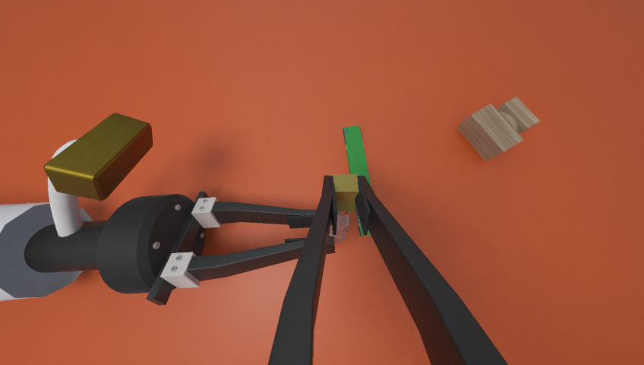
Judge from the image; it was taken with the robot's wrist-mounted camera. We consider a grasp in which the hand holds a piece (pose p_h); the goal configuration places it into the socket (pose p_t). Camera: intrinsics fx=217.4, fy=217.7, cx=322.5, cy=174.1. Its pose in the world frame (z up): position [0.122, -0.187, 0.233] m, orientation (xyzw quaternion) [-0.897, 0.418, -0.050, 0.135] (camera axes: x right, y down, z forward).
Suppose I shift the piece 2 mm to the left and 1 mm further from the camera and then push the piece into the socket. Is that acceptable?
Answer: Not yet. Tilt the piece's tail end 3 degrees further from the camera, pivoting on its tip. Then make that move, and slide it straight in.

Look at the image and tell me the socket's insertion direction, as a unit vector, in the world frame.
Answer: [-0.41, -0.27, -0.87]

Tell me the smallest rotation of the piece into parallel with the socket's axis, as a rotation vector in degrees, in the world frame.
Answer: [-1, 3, 0]

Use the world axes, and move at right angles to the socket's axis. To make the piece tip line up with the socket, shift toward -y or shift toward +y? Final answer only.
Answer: +y

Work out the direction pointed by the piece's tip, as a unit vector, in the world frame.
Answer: [-0.36, -0.26, -0.90]

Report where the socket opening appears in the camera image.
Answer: (337, 218)

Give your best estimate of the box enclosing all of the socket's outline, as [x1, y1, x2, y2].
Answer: [328, 211, 346, 226]

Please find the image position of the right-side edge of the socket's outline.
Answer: (346, 220)

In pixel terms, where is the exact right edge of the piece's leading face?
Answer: (350, 210)

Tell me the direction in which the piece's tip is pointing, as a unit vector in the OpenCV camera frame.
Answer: [-0.02, 0.68, 0.74]

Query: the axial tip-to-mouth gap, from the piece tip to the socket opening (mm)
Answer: 14

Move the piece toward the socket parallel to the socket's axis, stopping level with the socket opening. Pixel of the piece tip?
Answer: (340, 219)
